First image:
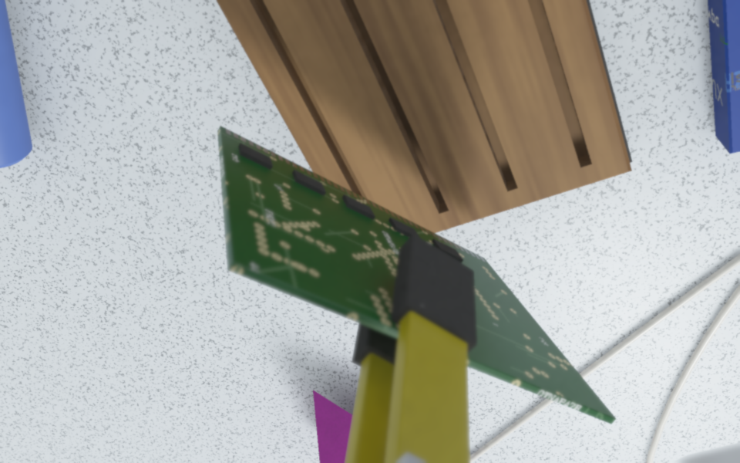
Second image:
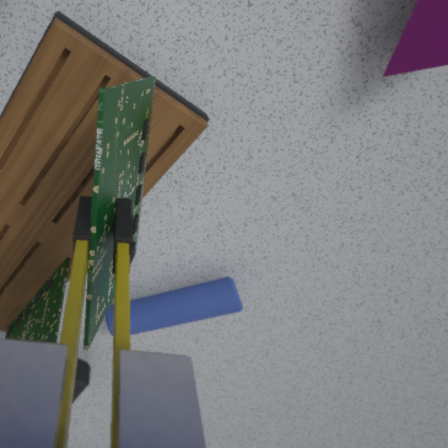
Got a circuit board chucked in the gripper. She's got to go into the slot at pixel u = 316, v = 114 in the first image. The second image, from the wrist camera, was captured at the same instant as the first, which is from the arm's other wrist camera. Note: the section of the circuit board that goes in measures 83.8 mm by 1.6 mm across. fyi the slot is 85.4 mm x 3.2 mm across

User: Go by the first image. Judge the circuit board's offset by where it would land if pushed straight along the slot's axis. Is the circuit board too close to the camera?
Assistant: No.
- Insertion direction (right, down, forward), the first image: [0.10, -0.56, 0.82]
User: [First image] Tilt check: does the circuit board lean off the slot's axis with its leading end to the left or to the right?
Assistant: Left
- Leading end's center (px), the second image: (143, 172)
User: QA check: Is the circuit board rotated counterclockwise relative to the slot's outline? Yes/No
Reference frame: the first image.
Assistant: Yes
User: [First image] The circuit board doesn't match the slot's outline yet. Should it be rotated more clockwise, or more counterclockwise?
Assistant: It should be rotated more clockwise.
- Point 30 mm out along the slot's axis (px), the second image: (130, 224)
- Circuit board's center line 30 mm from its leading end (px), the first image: (393, 253)
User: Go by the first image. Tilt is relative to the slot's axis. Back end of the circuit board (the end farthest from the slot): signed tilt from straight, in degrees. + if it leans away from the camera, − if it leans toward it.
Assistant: -13.1°
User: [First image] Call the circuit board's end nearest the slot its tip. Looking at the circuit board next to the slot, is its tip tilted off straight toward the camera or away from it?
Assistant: Its tip is tilted off away from the camera.
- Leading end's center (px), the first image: (364, 200)
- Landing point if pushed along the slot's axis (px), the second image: (141, 153)
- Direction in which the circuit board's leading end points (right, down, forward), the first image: [-0.23, -0.43, 0.87]
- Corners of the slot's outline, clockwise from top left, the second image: (179, 125), (184, 129), (87, 240), (83, 238)
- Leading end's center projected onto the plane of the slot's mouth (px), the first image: (370, 166)
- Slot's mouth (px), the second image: (128, 189)
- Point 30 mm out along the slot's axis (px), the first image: (296, 166)
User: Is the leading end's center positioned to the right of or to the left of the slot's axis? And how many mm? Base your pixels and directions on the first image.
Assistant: Right, 18.7 mm
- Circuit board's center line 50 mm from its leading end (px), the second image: (110, 214)
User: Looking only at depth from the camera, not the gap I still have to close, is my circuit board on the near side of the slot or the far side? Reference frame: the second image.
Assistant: It's on the near side.
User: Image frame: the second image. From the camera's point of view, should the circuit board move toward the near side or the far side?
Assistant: Toward the far side.
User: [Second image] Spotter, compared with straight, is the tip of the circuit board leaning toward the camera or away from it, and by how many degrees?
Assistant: Away from the camera, 14.2°
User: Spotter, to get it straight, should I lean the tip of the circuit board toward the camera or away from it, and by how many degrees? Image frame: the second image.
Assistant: Toward the camera, 14.2°
